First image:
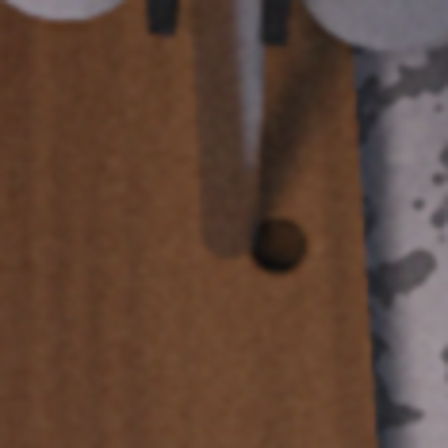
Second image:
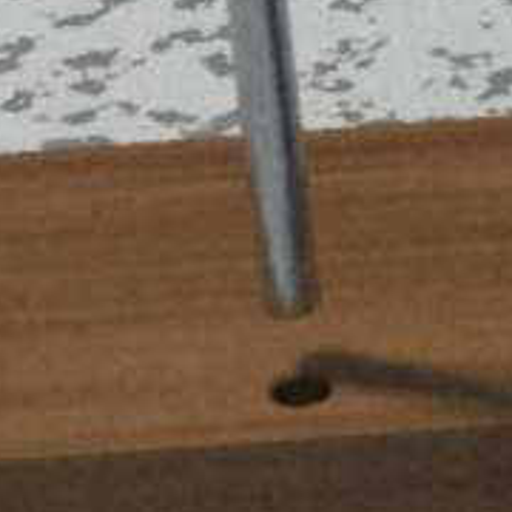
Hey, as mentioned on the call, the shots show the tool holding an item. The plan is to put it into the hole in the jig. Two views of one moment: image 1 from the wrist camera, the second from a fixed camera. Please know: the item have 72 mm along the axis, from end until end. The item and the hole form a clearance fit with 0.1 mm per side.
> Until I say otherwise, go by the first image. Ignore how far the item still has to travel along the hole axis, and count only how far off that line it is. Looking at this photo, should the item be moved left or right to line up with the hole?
It should be moved right.
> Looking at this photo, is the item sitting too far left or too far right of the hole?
It's sitting too far left.
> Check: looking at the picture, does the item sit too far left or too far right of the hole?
Too far left
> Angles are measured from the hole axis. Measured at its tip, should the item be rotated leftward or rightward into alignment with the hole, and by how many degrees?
Rightward, 3°
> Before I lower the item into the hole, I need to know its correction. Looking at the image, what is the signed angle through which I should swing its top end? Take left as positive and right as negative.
3°
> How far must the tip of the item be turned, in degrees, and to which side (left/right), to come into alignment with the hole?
3 degrees, right
